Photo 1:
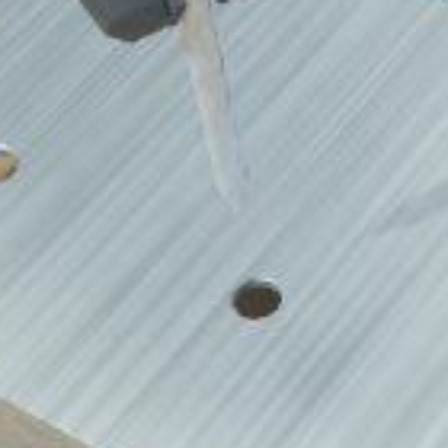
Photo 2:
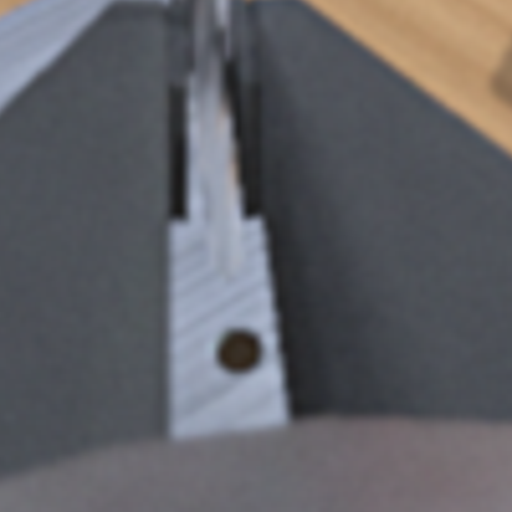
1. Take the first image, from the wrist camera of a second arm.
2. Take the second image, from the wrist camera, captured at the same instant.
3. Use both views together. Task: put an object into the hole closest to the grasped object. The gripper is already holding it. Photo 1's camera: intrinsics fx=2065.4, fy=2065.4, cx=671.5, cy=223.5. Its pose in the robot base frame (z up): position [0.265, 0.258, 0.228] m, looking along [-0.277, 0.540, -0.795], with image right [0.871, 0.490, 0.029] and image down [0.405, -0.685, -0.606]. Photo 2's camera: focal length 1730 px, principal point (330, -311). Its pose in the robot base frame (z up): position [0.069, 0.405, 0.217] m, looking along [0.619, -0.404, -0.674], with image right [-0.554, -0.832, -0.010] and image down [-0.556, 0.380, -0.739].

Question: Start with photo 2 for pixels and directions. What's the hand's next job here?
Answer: It's lined up and straight, so push it straight in.
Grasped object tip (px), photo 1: (241, 214)
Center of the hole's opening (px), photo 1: (256, 298)
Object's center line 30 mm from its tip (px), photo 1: (200, 36)
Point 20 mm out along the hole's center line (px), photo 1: (233, 195)
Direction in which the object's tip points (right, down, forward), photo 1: [-0.03, 0.60, 0.80]
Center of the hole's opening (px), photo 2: (238, 349)
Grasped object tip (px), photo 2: (228, 282)
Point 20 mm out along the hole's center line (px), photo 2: (230, 261)
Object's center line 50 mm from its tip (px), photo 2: (202, 2)
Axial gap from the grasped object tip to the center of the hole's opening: 1.59 cm
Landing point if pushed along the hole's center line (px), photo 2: (235, 351)
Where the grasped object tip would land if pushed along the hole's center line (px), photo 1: (259, 295)
